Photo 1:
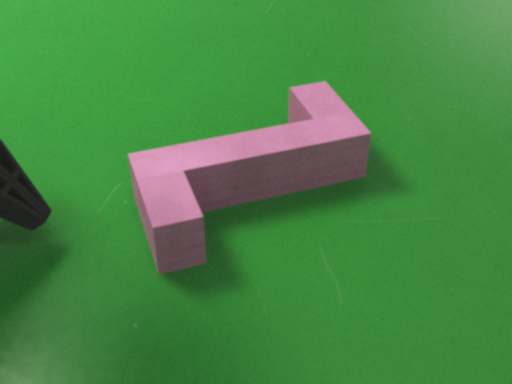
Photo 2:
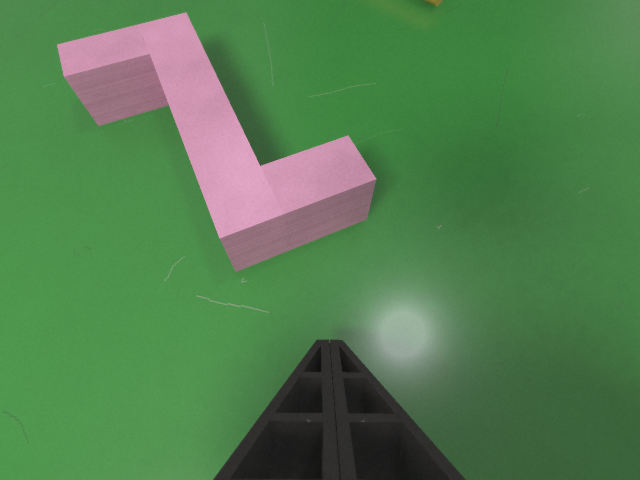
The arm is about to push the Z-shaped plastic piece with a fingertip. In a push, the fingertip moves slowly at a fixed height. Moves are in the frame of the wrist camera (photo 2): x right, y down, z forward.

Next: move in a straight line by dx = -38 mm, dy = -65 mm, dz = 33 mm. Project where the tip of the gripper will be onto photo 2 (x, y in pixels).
(239, 180)

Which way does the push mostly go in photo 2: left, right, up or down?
up

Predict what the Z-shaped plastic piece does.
It slides along with almost no turn.
